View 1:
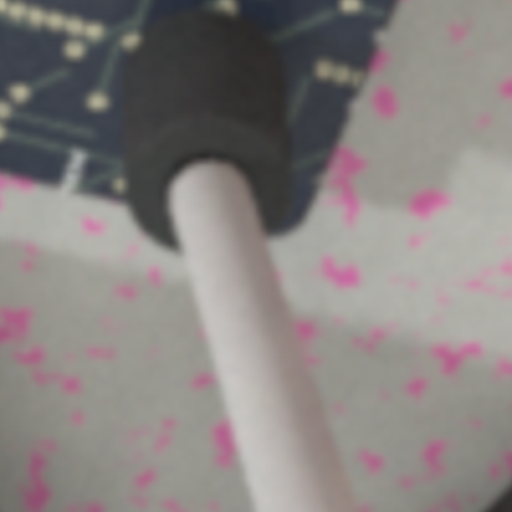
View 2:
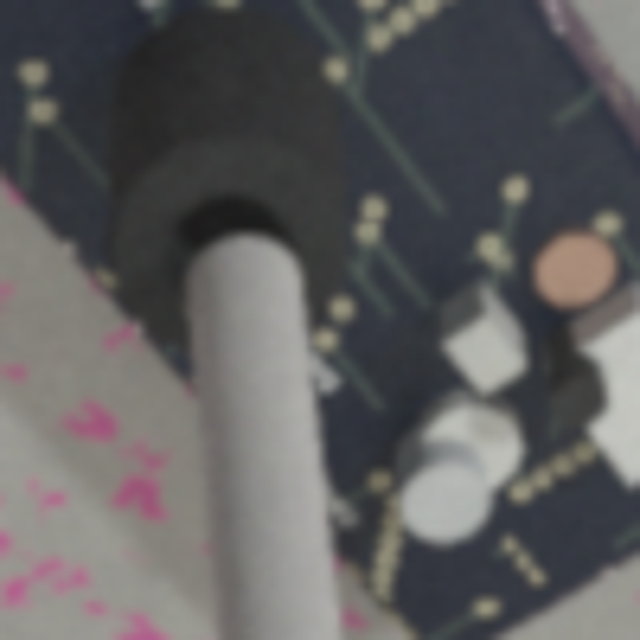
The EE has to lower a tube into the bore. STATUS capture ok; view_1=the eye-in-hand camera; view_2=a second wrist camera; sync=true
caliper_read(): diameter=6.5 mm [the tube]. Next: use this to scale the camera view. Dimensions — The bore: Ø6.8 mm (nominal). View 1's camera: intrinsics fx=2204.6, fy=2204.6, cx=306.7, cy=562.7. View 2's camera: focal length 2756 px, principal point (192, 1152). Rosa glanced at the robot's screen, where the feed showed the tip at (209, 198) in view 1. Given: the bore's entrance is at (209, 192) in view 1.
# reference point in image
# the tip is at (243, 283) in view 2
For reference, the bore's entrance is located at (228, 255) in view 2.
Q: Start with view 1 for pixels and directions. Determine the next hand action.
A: Swing the tube's rear end 7° left and 8° to the far side, pivoting on its tip. Shift the tube 1.0 mm to the far side. Then push it straight in.
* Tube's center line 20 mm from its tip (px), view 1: (248, 322)
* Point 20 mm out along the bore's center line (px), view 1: (216, 345)
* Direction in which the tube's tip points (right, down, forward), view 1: [-0.18, -0.59, 0.79]
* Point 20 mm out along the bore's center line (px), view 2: (235, 446)
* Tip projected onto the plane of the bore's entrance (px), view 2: (242, 263)
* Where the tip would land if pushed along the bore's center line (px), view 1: (209, 182)
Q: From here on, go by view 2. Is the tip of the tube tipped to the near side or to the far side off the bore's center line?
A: Near side
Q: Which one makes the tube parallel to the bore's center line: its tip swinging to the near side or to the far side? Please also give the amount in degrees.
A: Far side, 10°
